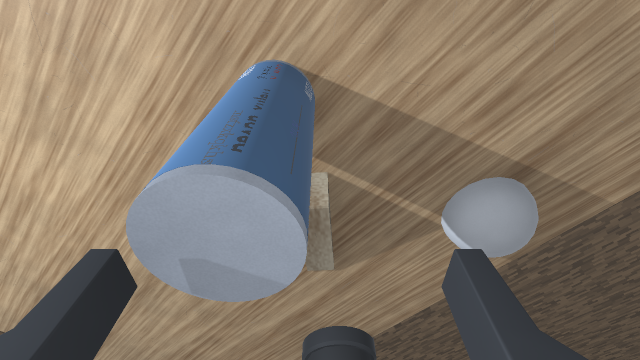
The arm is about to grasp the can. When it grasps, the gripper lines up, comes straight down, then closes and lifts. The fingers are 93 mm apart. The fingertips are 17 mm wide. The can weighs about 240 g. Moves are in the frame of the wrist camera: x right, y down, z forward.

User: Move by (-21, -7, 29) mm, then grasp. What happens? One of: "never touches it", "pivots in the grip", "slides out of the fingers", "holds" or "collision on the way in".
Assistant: holds

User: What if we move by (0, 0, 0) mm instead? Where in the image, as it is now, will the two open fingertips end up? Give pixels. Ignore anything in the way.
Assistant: (129, 268) and (446, 268)

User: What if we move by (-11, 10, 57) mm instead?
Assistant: (182, 254) and (374, 254)

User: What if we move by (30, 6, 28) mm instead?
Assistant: (252, 261) and (494, 262)

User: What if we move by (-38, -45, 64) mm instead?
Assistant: (135, 143) and (318, 143)

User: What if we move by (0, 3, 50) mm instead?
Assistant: (198, 243) and (400, 243)

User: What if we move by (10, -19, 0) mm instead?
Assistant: (163, 204) and (483, 204)

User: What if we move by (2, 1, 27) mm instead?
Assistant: (177, 250) and (421, 250)

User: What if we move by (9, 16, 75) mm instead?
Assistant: (234, 258) and (405, 258)
